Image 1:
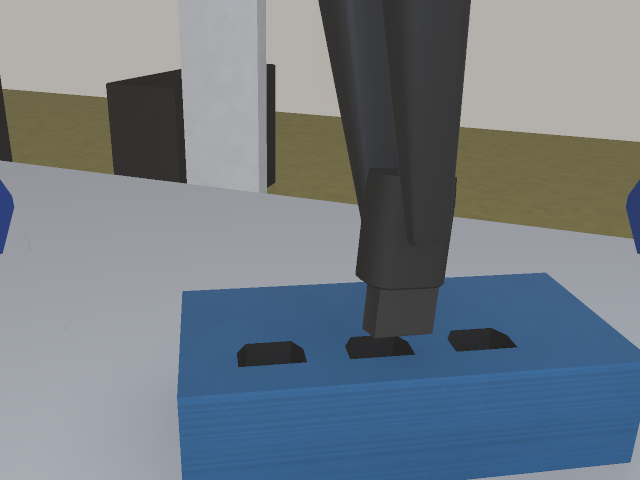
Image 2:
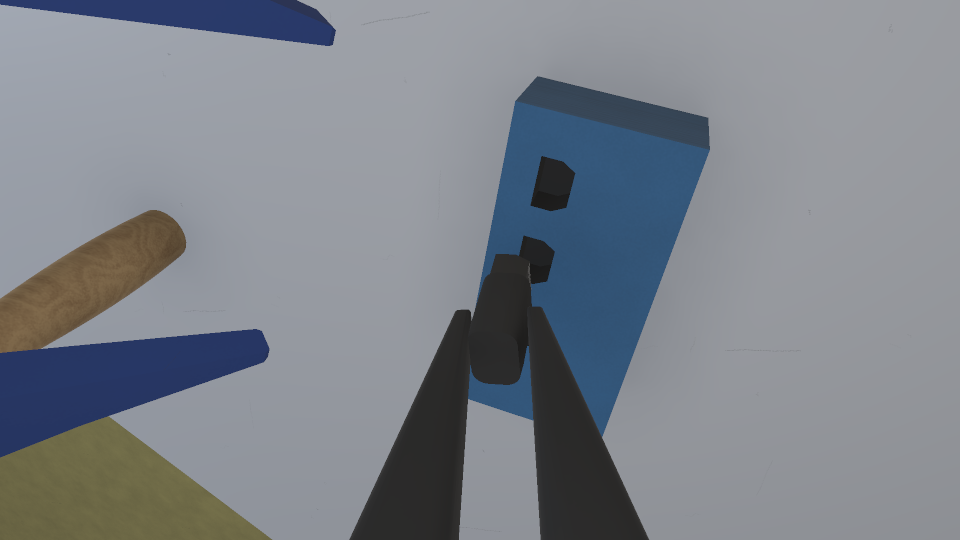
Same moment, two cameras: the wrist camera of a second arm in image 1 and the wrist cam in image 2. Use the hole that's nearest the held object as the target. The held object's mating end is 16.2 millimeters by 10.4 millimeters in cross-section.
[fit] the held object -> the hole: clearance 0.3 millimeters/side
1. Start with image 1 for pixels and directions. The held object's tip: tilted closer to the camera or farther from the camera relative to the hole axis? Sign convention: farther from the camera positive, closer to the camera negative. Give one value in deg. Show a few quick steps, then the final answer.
If it were straight, the held object would be seen about 62° from end-on
It's seen about 70° from end-on
Its back end leans 70 - 62 = 8° farther from the camera, so its tip points closer to the camera
Answer: -8

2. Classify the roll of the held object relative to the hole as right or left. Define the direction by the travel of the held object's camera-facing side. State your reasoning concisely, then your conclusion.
Across its tip, its midline runs from [364, 330] to [420, 326]
Matched to the hole, that would run from [361, 327] to [424, 329]
So it's rolled about 14° right
Answer: right

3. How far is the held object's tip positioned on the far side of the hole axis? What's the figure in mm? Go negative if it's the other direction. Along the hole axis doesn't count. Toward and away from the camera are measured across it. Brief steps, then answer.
Image 1: tip at [393, 328], hole at [377, 345]
Image 2: tip at [514, 274], hole at [534, 262]
Let g be the gap along the axis, d the offset away from image 1's camera, and s the offset to the right in image 1
s ≈ 3.6 mm
In image 1 it looks 4.5 mm out along the axis: 0.87 g + 0.49 d - 0.01 s = 4.5
In image 2 it looks -4.3 mm across the axis (right is positive): 0.99 d - 0.14 s = -4.3
Solving: g = 7.4 mm, d = -3.8 mm
Answer: -3.8

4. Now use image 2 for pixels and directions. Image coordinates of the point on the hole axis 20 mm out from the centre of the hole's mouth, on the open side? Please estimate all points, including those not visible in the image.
[520, 293]

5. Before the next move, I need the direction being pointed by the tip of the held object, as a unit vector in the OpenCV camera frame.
[0.18, -0.59, 0.79]

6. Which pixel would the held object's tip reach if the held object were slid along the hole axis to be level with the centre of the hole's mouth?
[519, 263]

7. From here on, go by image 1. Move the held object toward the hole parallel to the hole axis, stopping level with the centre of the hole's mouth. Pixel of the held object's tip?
[391, 354]
